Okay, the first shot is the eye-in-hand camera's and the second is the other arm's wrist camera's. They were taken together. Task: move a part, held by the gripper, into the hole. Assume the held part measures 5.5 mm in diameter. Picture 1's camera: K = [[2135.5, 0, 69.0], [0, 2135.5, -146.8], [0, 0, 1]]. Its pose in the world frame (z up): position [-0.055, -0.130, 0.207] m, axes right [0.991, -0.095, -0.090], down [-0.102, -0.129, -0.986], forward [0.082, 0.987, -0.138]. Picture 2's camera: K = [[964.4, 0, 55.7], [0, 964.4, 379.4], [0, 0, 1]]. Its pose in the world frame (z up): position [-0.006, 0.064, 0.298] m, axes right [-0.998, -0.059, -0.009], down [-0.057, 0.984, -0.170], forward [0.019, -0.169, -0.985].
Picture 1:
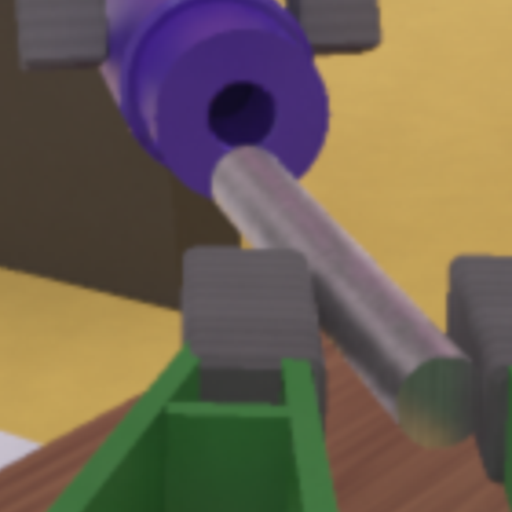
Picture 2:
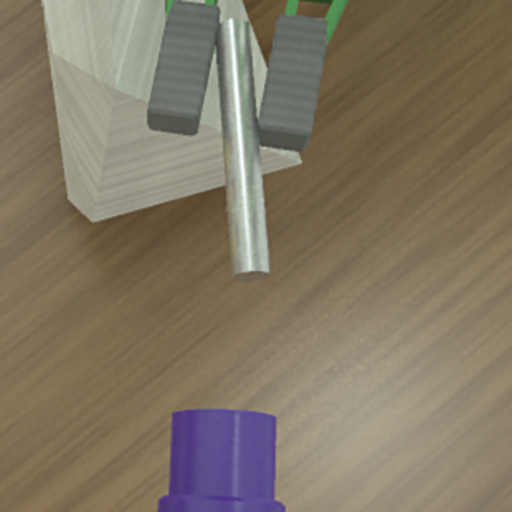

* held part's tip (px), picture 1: (247, 182)
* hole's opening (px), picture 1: (242, 116)
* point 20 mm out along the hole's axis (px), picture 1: (289, 181)
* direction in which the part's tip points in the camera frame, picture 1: [-0.19, -0.15, 0.97]
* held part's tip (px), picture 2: (251, 276)
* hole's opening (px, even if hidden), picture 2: (223, 416)
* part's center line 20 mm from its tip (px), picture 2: (241, 151)
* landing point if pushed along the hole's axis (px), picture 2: (247, 417)
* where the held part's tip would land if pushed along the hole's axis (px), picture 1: (203, 113)
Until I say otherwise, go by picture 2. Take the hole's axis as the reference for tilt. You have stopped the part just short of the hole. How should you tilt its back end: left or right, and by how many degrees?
Right, 6°
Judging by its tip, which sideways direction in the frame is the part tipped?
Right
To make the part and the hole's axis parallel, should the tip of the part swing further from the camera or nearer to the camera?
further
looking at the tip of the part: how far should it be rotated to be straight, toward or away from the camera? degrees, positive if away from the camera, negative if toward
+2°
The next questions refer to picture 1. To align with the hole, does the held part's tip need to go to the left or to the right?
right
